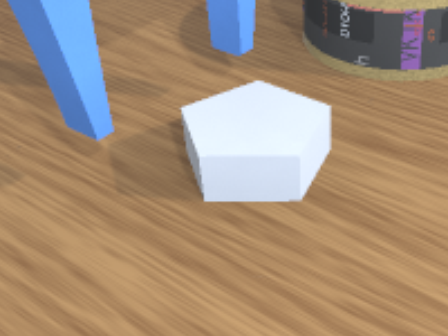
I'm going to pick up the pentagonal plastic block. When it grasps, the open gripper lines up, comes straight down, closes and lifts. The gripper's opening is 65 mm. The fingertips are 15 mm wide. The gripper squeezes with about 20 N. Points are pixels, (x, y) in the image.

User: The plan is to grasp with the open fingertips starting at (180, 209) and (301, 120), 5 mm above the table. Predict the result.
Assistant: It's held firmly, and lifts cleanly.
